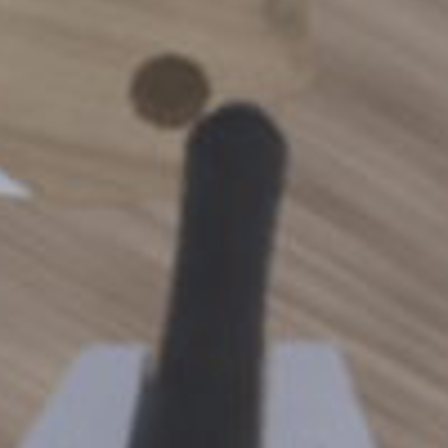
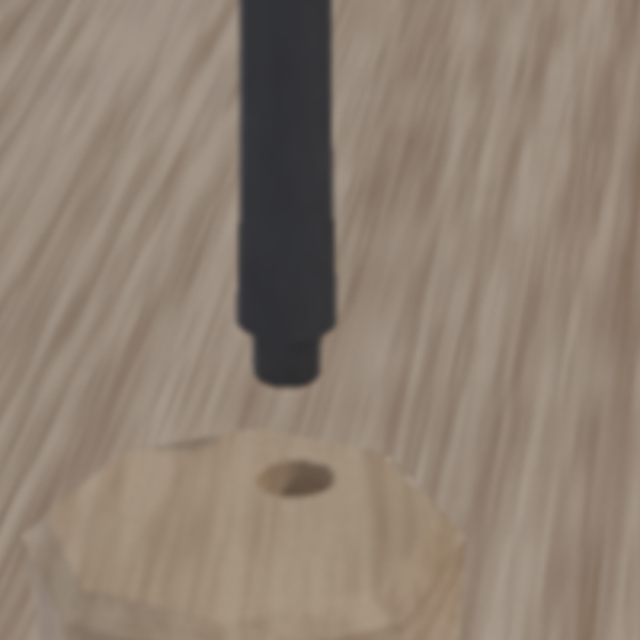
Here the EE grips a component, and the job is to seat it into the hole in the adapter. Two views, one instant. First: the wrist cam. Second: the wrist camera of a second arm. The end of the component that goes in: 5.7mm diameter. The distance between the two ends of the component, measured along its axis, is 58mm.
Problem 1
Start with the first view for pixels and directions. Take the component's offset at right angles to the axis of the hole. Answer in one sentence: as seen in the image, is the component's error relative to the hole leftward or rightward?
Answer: Its error is rightward.
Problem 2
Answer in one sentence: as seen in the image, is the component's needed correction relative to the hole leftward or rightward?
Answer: Its needed correction is leftward.
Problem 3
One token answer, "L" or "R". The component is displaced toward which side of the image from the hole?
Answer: R
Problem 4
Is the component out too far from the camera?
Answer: Yes
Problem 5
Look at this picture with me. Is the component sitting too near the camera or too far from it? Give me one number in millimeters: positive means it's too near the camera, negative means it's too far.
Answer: -1.3 mm
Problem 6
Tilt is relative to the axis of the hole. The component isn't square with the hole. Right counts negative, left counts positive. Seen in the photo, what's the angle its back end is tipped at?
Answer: 5.4°
